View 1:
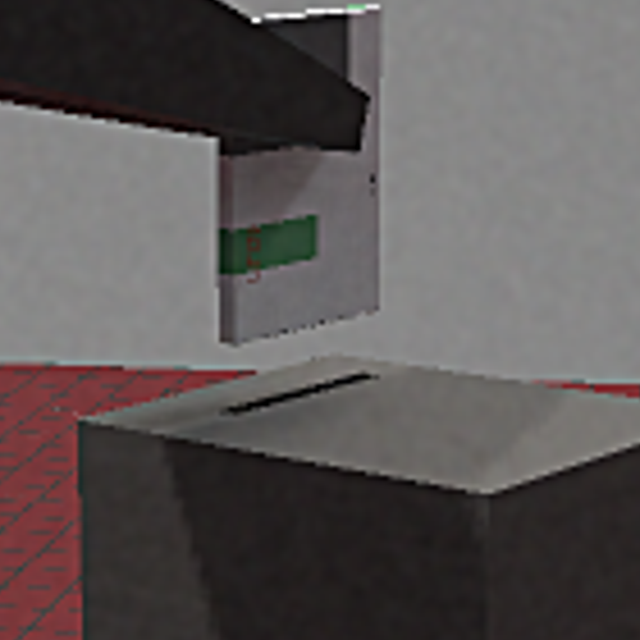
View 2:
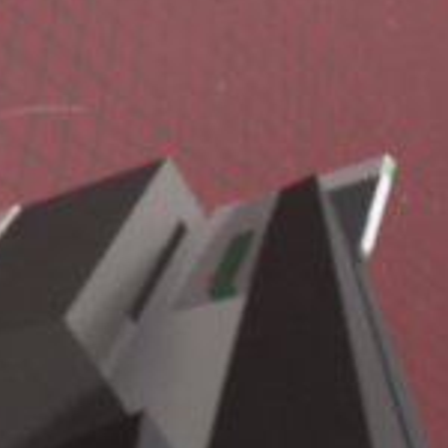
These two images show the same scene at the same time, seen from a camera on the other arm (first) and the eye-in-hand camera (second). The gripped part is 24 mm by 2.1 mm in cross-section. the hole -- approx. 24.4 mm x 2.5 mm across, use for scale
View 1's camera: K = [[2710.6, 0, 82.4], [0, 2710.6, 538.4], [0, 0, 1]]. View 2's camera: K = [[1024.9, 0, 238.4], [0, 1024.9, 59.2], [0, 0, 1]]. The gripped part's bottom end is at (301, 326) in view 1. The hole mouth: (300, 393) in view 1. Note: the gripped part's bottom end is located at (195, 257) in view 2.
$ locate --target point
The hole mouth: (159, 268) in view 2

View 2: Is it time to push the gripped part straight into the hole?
Yes. It's lined up and straight, so slide it straight in.
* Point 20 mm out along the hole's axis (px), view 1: (299, 202)
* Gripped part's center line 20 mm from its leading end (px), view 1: (300, 133)
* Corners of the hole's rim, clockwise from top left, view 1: (215, 411), (361, 372), (380, 375), (234, 414)
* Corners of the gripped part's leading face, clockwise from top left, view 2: (215, 208), (221, 218), (173, 313), (166, 302)
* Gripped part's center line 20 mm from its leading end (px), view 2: (305, 225)
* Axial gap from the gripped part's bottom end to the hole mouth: 7 mm
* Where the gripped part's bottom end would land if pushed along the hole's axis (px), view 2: (159, 267)
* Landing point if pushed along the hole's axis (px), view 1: (301, 392)
